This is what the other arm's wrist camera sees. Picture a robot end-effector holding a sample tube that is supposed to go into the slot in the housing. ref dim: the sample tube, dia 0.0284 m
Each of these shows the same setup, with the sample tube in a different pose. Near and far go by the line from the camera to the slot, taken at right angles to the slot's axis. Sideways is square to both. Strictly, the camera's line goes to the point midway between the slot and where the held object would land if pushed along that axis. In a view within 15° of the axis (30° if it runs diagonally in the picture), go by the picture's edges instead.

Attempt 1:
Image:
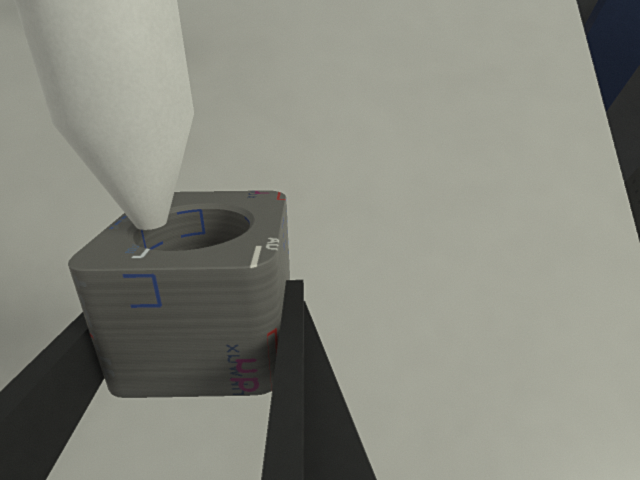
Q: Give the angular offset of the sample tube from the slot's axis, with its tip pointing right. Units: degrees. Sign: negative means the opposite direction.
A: 1
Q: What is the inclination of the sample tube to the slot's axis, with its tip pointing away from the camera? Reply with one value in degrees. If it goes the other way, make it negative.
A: 0
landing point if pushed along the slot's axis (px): (152, 229)
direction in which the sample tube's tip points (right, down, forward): [0.02, 0.90, 0.43]

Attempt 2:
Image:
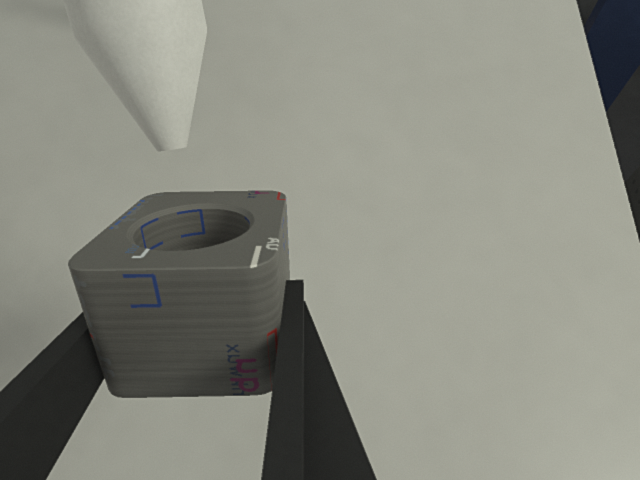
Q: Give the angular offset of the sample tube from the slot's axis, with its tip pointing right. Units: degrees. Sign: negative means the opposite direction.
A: 4
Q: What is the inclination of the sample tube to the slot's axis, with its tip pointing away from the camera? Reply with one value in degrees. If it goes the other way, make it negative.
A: -8
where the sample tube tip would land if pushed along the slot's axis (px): (183, 216)
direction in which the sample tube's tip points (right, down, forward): [0.13, 0.94, 0.33]

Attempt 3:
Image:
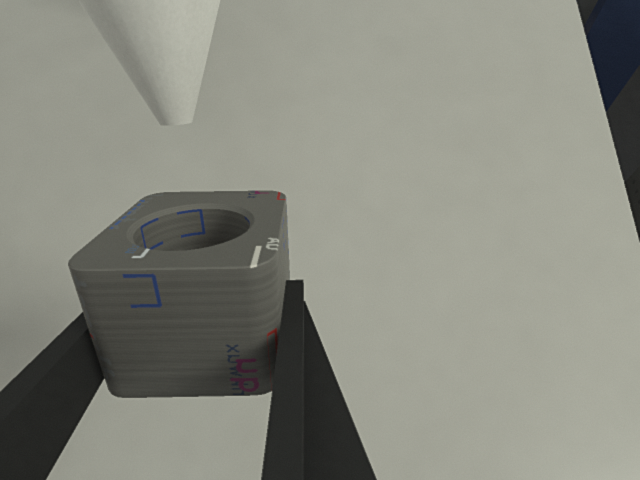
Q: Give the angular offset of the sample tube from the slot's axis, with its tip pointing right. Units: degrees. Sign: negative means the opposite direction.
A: 2
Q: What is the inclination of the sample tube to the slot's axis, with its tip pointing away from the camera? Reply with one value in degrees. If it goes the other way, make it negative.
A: -2
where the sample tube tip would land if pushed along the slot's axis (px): (192, 223)
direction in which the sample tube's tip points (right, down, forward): [0.05, 0.91, 0.41]

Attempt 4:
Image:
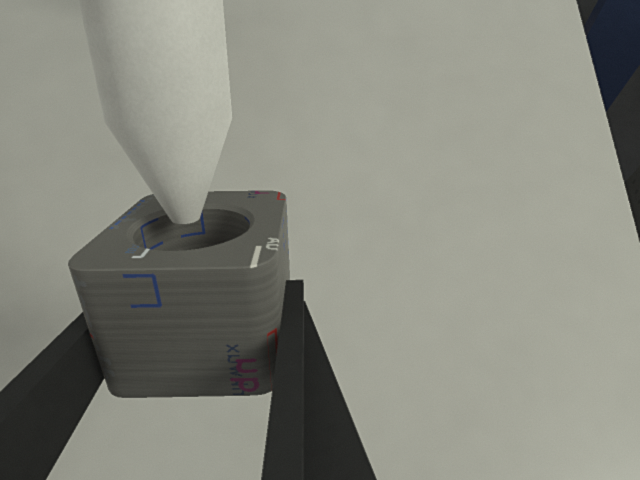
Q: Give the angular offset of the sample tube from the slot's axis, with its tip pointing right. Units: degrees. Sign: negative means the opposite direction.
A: -1
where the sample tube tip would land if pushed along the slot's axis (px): (185, 219)
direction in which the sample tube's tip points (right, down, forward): [-0.01, 0.91, 0.43]

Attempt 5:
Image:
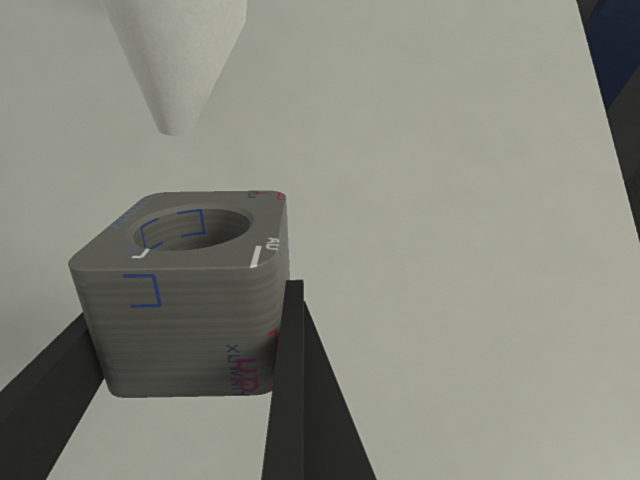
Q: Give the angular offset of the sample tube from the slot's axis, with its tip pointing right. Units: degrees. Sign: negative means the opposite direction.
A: -9
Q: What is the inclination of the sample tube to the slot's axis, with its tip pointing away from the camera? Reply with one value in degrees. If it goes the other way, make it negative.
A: 7
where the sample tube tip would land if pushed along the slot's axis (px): (188, 221)
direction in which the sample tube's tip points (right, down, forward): [-0.18, 0.86, 0.48]

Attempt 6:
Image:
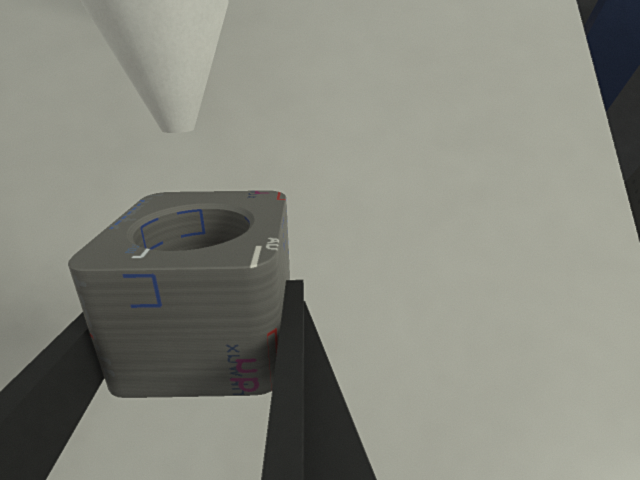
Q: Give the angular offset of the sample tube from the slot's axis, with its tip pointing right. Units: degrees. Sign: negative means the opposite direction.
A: 0
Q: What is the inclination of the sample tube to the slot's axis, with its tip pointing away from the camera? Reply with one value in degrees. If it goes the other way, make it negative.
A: 0
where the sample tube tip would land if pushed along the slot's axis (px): (192, 223)
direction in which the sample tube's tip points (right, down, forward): [0.01, 0.90, 0.43]

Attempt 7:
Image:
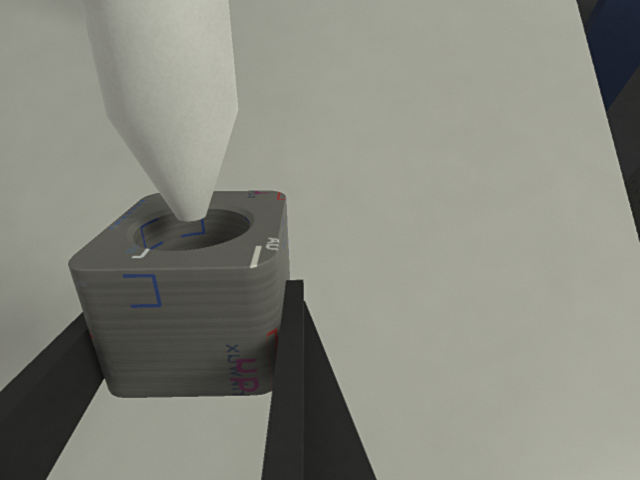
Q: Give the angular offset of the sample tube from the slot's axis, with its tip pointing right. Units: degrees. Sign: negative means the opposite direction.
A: 0
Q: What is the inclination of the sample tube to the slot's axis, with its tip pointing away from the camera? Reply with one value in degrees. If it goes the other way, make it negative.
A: 0
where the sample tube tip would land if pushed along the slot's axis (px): (193, 223)
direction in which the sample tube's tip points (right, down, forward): [0.01, 0.90, 0.43]
